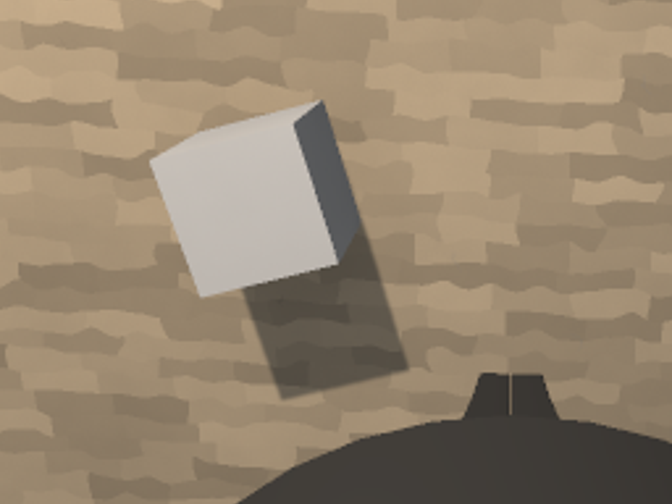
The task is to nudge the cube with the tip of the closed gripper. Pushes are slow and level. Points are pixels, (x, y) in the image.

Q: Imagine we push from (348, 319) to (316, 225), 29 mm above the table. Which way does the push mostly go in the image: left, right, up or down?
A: up

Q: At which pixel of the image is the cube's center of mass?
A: (264, 194)

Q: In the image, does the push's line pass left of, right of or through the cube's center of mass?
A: Right of it

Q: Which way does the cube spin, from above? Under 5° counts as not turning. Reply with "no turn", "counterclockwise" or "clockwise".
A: counterclockwise
